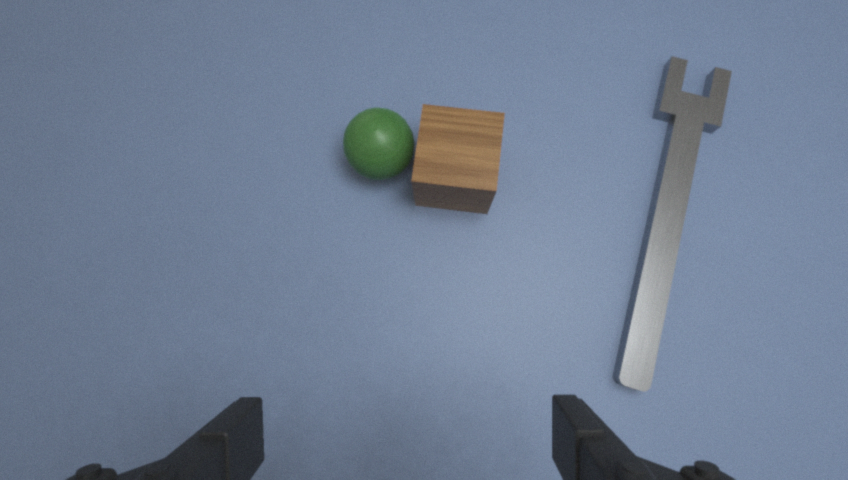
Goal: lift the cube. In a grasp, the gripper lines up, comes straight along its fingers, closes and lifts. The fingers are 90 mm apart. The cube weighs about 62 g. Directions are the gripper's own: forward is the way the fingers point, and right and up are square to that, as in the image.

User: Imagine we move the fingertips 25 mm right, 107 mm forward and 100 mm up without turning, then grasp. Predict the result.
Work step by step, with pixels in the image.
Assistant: Open fingertips: (378, 155) and (546, 151)
Their height above the table: 55 mm
Way in: clear.
Between the pads: nothing. They close 6 mm short of it.
Answer: The fingers miss it, and close on air.

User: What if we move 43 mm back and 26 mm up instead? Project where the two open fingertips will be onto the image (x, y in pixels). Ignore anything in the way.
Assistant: (185, 403) and (602, 400)

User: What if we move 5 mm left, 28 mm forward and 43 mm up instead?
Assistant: (275, 280) and (518, 277)

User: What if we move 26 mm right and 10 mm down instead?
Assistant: (348, 459) and (637, 457)

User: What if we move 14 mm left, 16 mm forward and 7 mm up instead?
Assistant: (241, 386) and (498, 384)
